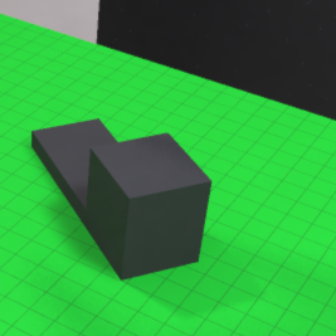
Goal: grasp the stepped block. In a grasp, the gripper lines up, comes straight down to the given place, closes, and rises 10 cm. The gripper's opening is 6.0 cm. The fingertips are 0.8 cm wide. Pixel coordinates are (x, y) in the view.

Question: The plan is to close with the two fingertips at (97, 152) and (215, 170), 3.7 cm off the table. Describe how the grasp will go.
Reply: It slips out as the fingers close.
